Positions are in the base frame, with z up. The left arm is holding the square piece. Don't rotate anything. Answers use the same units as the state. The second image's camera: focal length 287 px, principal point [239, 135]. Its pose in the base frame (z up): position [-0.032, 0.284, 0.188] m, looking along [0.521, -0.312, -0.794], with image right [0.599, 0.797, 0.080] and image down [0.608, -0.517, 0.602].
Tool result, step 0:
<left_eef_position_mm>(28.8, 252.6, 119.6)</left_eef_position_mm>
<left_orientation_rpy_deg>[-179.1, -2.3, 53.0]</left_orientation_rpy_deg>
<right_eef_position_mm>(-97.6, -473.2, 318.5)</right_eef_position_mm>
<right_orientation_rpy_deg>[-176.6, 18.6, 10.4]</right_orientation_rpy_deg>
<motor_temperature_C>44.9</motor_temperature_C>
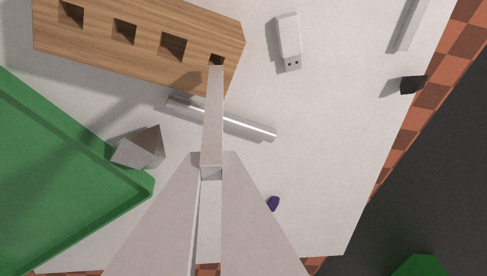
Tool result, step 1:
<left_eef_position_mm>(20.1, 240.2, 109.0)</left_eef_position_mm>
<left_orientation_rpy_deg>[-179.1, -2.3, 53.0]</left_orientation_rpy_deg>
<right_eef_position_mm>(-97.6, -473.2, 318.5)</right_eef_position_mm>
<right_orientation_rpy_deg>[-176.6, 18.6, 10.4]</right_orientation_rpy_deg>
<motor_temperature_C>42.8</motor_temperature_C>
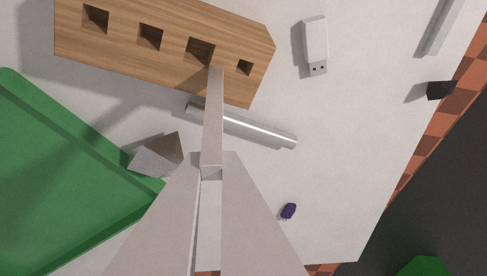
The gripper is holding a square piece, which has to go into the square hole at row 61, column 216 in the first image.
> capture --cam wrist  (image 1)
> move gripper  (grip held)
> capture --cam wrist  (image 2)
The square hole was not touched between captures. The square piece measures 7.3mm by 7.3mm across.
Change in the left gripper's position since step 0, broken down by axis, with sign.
(-8.7, -12.4, -10.6)

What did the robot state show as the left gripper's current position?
(20.1, 240.2, 109.0)

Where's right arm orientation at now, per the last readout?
[-176.6, 18.6, 10.4]
